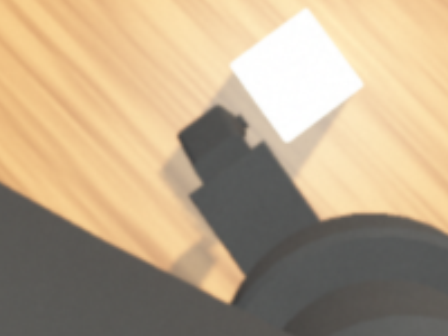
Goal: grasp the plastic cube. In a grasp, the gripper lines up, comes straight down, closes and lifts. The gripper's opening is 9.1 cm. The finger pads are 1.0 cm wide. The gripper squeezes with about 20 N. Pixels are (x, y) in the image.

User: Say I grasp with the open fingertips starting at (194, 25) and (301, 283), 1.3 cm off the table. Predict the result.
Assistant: The fingers miss it, and close on air.
